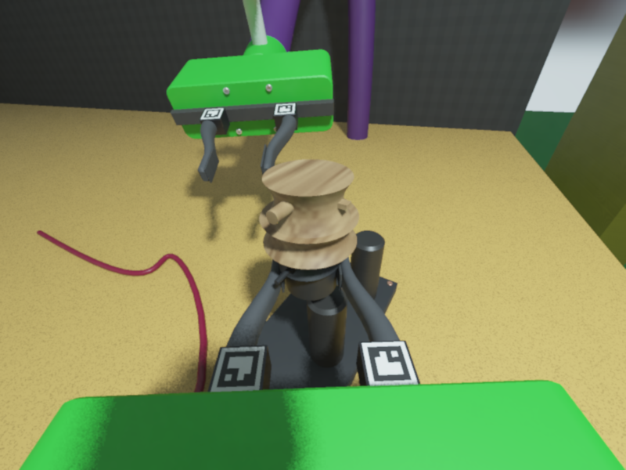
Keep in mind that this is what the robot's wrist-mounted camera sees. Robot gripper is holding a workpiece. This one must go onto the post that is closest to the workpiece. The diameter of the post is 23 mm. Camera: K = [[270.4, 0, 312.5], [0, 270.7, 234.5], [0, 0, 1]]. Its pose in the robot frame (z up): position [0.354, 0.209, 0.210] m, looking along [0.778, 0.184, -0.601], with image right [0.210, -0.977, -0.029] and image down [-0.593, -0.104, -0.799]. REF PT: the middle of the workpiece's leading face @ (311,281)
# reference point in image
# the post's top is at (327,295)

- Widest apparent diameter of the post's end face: 34 px
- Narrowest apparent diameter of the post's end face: 27 px
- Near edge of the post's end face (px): (327,309)
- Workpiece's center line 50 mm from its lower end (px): (308,199)
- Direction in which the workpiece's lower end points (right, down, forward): [0.02, 0.82, 0.58]
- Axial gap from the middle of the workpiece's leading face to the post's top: 8.5 mm
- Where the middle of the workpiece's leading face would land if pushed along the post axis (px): (311,291)
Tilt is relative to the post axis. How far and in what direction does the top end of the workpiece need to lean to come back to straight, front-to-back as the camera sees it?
2° toward the camera
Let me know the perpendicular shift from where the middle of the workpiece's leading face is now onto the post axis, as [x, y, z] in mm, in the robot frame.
[-1.2, -8.8, 0.0]
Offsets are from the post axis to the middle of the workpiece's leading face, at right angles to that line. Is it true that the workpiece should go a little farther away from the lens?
No
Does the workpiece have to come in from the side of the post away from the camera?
Yes
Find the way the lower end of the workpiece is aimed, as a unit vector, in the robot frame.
[-0.03, 0.00, -1.00]
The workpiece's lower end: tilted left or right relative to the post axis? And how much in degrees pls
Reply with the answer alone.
Left, 1 degree
